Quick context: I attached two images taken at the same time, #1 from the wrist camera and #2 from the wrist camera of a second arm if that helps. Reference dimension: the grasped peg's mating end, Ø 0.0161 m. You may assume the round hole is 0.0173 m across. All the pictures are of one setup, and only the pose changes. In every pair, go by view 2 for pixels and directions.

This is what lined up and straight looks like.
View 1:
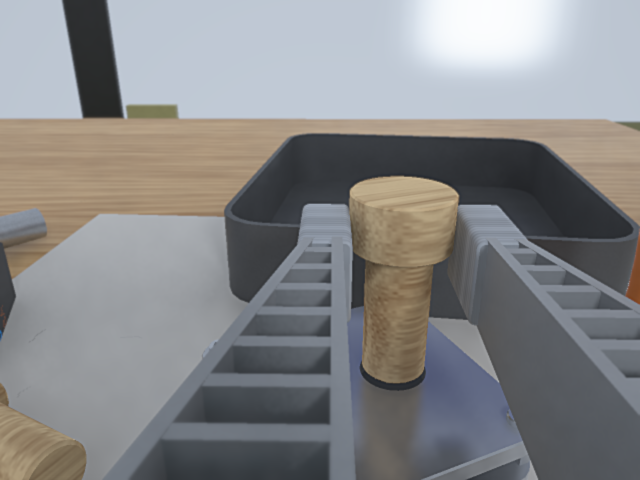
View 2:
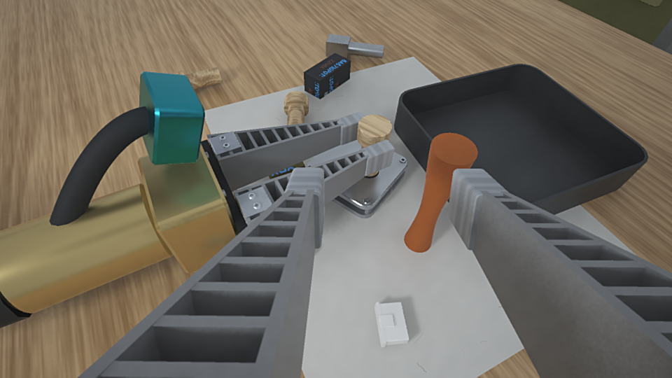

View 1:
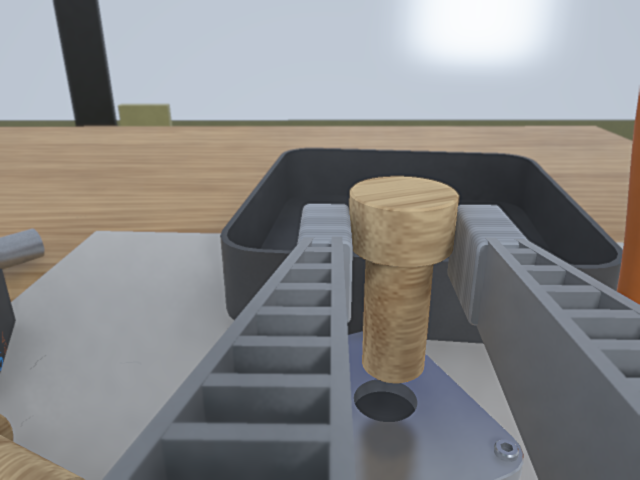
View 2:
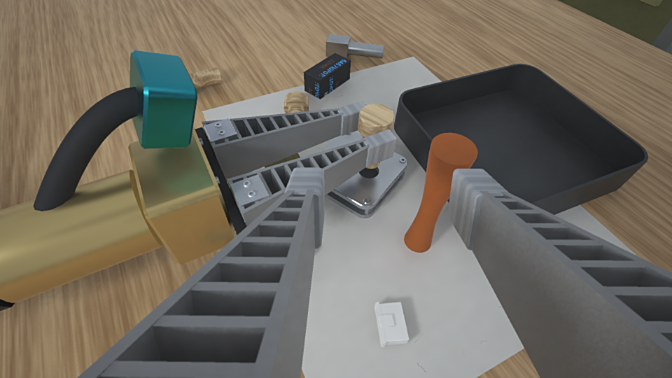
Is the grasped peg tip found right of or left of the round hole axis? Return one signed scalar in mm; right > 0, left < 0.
0.0

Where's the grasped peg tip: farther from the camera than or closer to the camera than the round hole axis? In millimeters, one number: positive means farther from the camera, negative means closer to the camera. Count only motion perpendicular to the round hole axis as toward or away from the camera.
-1.6
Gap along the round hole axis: 12.0 mm

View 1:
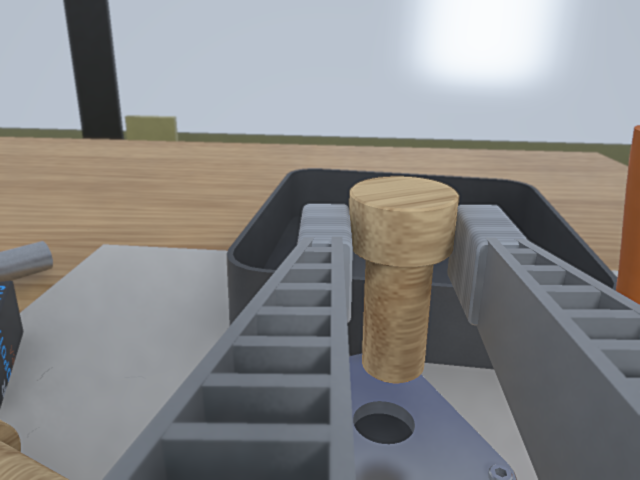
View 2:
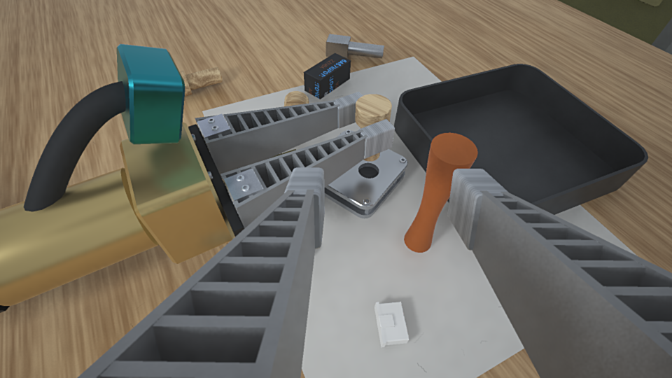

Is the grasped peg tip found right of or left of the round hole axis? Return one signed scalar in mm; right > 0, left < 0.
-1.3

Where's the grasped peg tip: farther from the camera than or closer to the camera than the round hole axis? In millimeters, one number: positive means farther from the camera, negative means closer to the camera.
-2.0
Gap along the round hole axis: 20.3 mm

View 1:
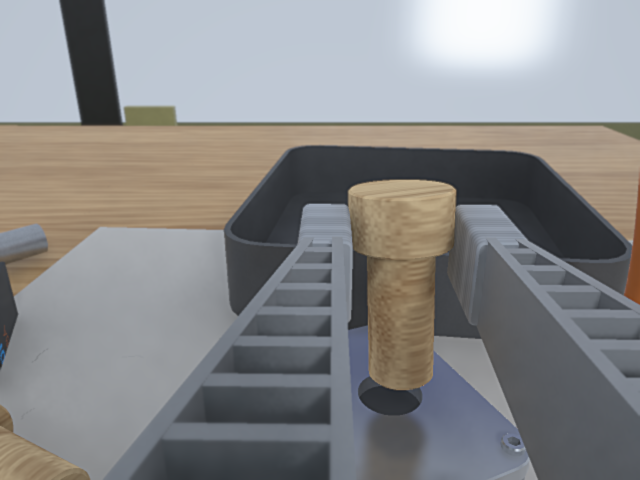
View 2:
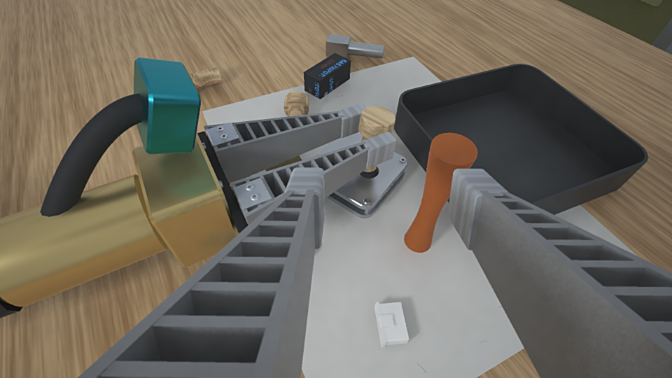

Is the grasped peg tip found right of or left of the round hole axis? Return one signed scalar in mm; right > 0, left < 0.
-2.4

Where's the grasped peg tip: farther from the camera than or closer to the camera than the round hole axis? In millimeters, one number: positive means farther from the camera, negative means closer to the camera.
-4.1
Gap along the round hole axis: 9.5 mm
